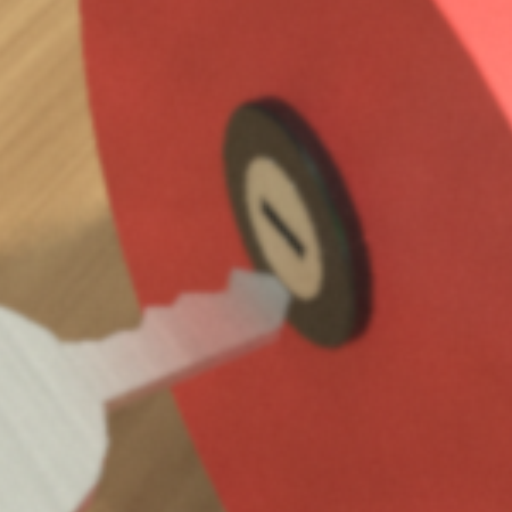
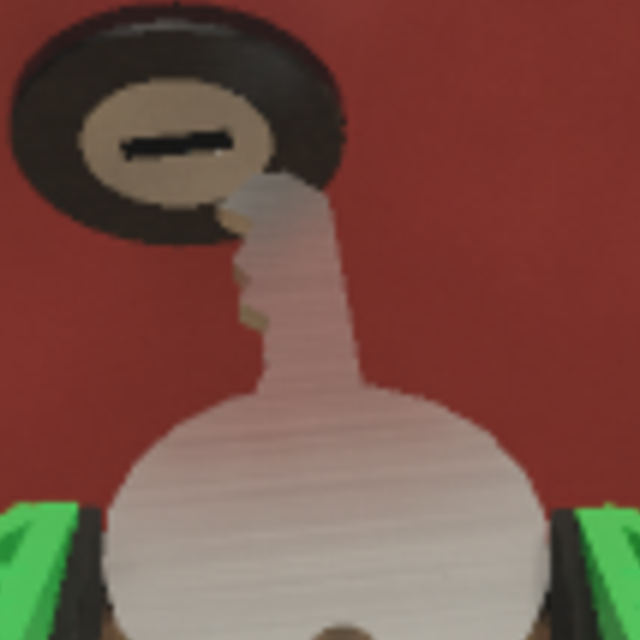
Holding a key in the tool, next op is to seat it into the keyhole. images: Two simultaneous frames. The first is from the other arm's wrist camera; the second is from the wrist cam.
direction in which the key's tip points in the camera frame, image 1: [0.82, -0.32, 0.48]
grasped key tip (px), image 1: x=280, y=292
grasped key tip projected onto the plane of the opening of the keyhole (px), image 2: x=268, y=140
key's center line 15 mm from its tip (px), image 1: x=141, y=350
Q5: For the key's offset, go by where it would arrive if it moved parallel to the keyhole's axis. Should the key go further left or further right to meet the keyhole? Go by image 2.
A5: left
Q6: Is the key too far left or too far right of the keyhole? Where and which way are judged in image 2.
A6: right
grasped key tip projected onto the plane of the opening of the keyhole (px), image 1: x=319, y=277
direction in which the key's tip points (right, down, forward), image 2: [-0.12, -0.67, 0.73]
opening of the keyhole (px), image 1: x=283, y=228
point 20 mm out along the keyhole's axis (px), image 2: x=168, y=371
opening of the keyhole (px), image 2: x=176, y=144
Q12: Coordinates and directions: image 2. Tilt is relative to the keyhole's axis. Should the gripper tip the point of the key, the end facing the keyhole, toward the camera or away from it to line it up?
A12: Toward the camera
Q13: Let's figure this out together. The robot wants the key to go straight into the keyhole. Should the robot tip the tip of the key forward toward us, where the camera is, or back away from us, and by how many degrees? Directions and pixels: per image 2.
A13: Forward toward us, 9 degrees.
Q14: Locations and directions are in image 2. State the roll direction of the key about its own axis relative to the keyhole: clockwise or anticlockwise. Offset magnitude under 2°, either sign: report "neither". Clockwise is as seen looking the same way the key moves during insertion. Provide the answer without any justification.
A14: clockwise
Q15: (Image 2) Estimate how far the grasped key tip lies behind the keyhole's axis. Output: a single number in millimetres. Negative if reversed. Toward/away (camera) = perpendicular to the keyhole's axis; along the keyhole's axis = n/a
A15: -0.6
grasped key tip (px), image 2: x=268, y=183
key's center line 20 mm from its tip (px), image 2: x=299, y=387
